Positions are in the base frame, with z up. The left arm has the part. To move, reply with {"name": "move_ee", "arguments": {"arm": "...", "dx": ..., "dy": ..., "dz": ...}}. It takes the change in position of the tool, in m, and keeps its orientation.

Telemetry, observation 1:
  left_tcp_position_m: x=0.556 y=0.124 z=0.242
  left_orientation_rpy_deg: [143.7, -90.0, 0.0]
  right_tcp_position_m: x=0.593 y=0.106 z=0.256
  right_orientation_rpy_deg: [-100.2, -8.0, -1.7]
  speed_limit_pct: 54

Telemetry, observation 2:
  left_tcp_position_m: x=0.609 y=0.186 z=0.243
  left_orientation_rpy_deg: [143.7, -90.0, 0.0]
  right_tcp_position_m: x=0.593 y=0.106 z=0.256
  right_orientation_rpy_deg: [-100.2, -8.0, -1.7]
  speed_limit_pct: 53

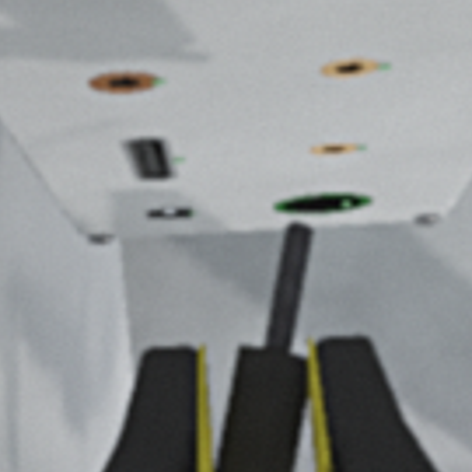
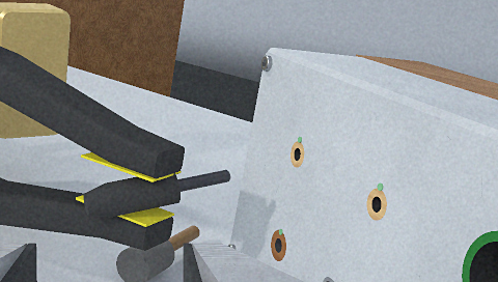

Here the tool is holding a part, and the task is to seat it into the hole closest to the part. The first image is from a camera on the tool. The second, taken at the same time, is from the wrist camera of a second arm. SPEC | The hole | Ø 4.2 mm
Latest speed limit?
53%
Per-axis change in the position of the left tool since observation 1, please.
x=0.053 y=0.062 z=0.001
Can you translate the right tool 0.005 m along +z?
{"name": "move_ee", "arguments": {"arm": "right", "dx": 0.000, "dy": 0.000, "dz": 0.005}}
